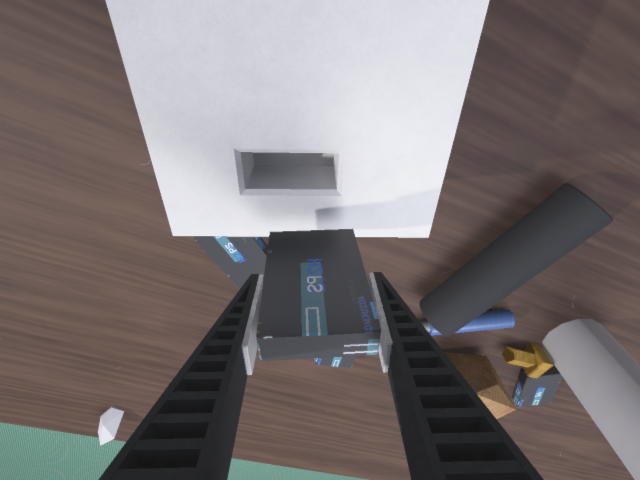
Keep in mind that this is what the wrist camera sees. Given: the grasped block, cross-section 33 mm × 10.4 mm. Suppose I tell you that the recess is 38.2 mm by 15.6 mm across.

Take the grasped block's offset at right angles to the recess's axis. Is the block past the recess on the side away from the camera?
Yes
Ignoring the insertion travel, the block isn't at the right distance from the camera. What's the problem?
It's too far from the camera.
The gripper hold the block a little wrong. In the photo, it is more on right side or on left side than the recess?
Right side
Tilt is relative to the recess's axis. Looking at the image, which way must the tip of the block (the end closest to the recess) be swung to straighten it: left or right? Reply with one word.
right
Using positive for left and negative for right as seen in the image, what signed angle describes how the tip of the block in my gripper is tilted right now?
2.2°
